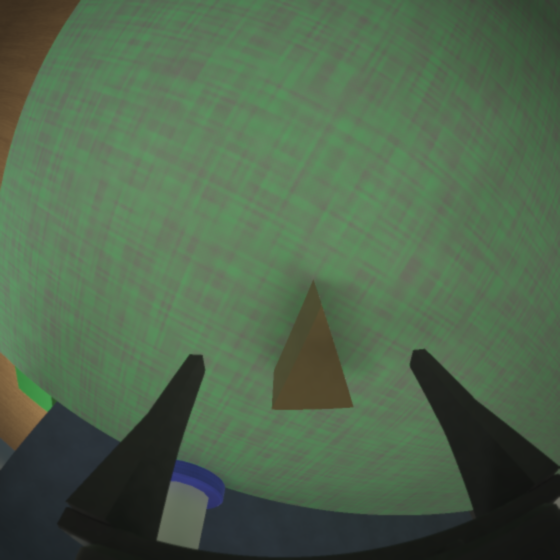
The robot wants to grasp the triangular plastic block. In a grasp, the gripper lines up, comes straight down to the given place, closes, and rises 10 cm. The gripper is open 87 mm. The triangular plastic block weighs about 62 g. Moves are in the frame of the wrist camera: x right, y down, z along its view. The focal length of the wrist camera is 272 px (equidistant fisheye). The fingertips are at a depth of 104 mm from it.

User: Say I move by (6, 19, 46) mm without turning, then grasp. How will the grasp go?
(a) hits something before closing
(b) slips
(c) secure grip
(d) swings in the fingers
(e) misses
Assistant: c

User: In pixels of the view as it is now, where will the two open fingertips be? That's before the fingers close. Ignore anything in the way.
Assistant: (237, 370) and (383, 366)

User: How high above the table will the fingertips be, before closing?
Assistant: 31 mm

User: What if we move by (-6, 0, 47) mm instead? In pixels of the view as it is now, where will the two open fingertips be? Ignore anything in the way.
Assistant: (215, 338) and (365, 336)

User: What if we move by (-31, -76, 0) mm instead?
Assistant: (140, 184) and (340, 173)

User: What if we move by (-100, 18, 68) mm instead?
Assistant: (107, 347) and (213, 356)

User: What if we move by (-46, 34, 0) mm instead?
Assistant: (122, 419) and (303, 436)

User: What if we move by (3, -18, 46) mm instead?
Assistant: (229, 307) and (381, 305)

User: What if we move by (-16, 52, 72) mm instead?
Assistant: (213, 399) and (336, 400)

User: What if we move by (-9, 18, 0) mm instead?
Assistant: (187, 399) and (389, 397)
